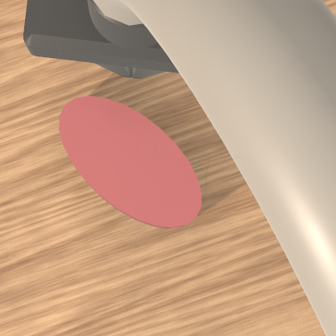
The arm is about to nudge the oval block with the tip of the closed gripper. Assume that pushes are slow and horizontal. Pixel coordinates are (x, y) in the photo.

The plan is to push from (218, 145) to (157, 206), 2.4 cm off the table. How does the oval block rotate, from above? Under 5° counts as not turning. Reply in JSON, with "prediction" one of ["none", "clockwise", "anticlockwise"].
{"prediction": "clockwise"}
